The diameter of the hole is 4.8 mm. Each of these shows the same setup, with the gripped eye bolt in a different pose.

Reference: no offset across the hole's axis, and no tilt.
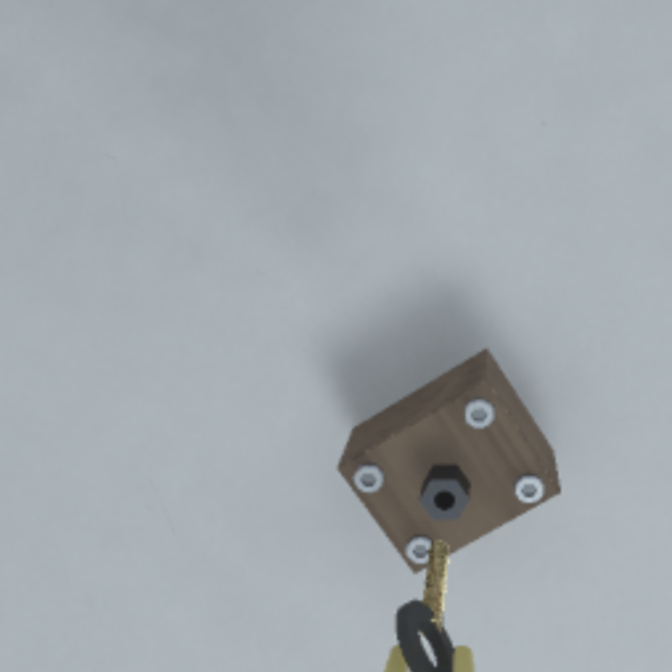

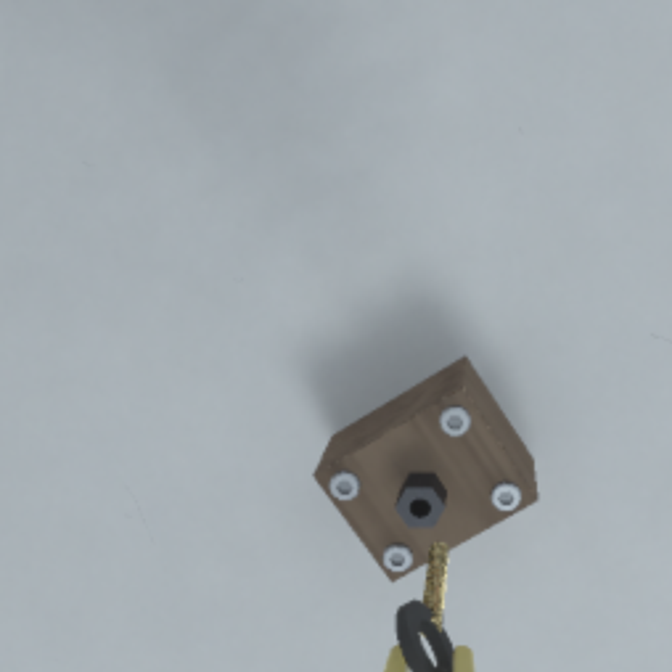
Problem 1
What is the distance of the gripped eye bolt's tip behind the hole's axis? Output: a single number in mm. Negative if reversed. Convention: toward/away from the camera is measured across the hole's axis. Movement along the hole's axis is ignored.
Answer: -1
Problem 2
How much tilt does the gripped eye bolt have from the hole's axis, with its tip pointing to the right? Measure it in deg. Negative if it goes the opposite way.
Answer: 0
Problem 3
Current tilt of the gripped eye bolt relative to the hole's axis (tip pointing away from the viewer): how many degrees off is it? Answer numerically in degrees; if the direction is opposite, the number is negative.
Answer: 0
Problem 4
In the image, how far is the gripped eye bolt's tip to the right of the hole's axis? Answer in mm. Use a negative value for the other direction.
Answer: 5
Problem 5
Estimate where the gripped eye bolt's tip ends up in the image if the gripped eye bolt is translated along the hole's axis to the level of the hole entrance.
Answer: (443, 505)

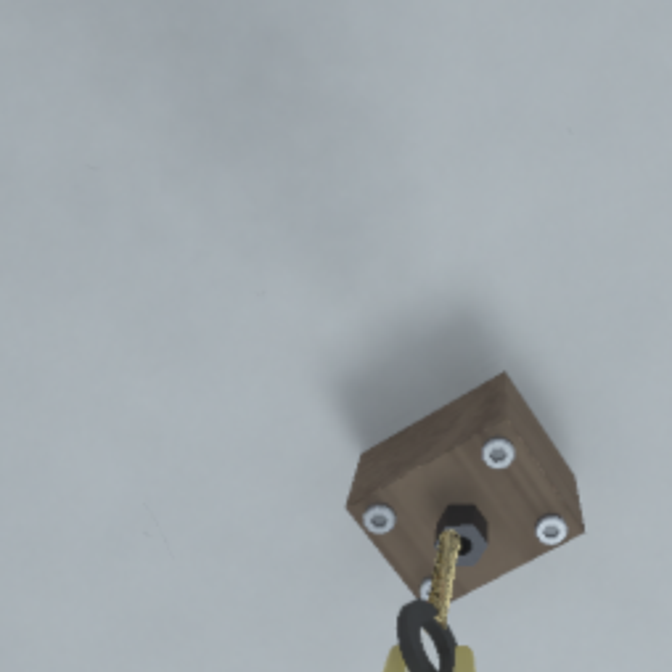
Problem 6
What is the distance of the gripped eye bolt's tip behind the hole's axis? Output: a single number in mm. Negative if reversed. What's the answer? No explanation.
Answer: -6
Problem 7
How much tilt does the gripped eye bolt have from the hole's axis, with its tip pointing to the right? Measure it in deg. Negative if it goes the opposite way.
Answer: 3
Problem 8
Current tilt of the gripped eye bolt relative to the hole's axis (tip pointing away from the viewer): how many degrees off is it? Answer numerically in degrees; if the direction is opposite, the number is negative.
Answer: 0
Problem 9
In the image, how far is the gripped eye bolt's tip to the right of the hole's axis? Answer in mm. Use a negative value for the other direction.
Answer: -2
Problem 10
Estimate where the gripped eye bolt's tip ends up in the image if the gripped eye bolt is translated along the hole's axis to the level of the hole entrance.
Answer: (451, 521)

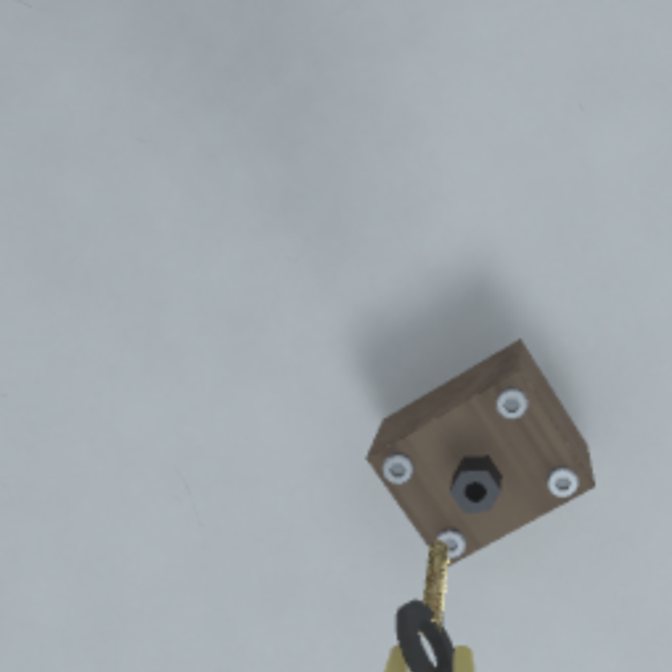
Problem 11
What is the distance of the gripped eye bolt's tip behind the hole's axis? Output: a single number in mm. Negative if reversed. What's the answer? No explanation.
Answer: 5
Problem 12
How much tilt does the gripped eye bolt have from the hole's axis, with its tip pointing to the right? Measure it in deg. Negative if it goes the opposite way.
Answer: -2
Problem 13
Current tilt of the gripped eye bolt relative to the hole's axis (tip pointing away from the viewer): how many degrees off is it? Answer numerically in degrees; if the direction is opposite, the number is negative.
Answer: 0
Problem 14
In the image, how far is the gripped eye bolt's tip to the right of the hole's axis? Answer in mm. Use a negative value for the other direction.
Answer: -6
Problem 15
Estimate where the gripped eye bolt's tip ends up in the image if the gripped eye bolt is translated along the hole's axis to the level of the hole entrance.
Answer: (446, 509)

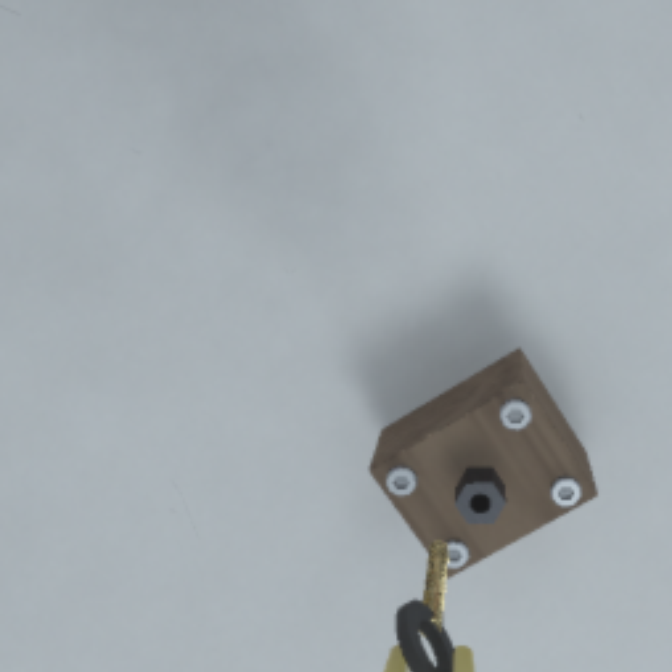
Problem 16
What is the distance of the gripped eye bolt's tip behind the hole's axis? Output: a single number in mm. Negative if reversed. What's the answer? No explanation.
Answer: 2
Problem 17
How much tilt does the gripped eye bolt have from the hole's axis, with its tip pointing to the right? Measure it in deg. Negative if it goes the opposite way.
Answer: 0
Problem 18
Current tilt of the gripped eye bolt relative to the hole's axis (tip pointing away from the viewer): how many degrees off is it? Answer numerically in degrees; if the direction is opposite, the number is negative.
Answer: 0
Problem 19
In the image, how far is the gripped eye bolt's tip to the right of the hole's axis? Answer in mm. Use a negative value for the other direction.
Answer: -8
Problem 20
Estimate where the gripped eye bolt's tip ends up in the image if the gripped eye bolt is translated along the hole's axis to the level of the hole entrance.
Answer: (443, 510)

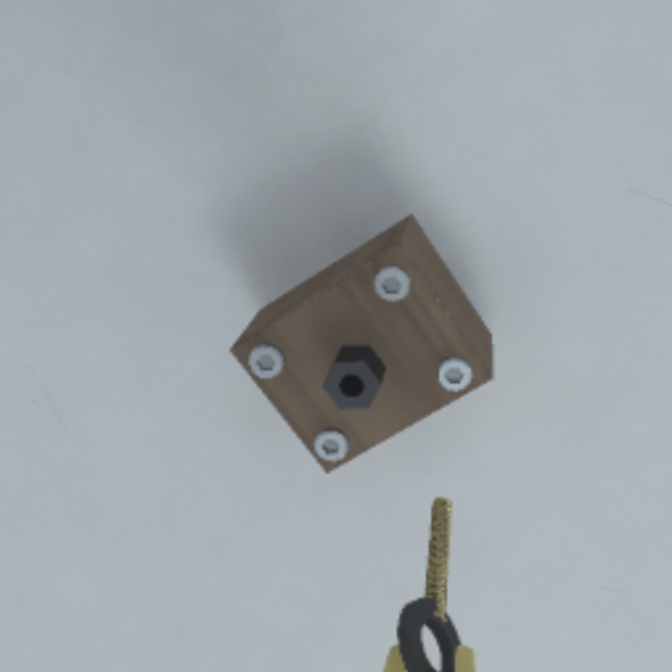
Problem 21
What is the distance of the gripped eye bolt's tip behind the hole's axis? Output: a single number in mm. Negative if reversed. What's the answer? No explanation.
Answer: 18
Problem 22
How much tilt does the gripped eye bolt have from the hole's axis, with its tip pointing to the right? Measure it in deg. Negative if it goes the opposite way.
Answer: -3
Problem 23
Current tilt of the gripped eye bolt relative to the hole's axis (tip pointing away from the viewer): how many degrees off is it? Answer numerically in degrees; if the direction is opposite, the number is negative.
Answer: -14
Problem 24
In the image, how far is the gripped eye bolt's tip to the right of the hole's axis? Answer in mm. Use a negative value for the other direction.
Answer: 21
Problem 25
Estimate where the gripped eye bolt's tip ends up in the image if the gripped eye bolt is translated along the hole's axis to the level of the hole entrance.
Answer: (443, 487)

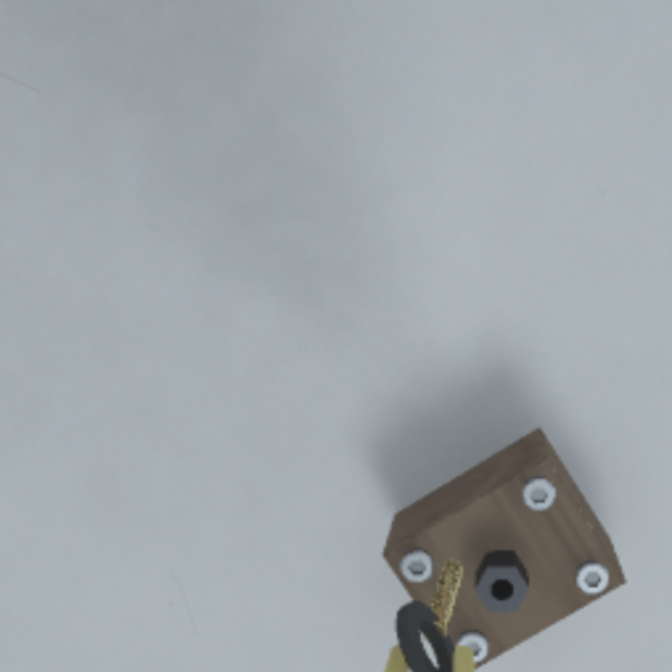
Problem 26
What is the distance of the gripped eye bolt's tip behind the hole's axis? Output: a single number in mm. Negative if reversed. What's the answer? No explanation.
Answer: -5
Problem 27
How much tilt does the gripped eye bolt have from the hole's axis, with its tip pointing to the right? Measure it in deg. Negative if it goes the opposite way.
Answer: 5
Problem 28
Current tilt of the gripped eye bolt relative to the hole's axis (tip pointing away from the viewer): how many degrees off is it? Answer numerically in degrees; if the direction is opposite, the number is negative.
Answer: 0
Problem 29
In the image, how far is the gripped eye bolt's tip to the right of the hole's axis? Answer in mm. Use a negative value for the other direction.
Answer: -10
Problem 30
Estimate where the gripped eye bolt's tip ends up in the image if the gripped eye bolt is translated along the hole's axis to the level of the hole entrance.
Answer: (453, 566)

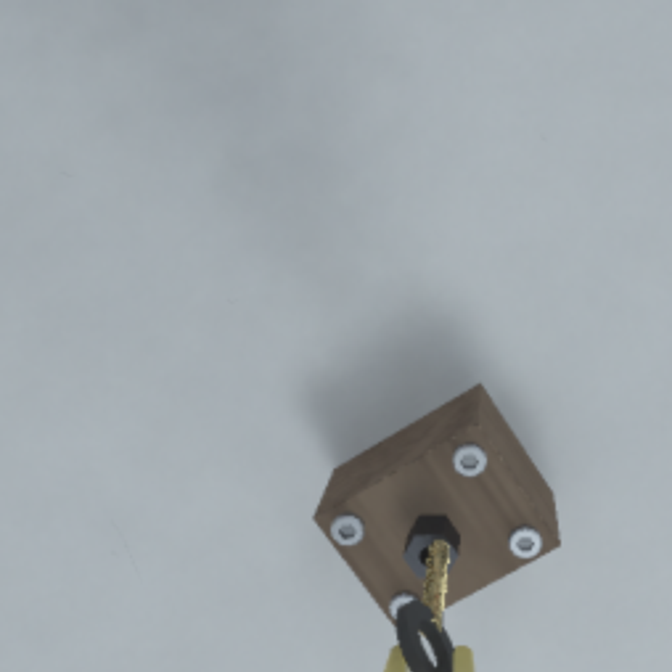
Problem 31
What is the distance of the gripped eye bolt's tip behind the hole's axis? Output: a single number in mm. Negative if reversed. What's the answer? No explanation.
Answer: -2
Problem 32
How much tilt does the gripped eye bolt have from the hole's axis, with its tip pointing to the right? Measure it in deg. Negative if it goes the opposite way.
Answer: -1
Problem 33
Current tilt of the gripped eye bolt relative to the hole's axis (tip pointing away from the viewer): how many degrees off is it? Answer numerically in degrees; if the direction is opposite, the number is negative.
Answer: 0
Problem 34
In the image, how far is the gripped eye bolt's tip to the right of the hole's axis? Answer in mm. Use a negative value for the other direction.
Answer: 1
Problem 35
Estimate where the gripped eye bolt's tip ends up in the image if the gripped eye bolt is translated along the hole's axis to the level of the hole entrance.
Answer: (439, 547)
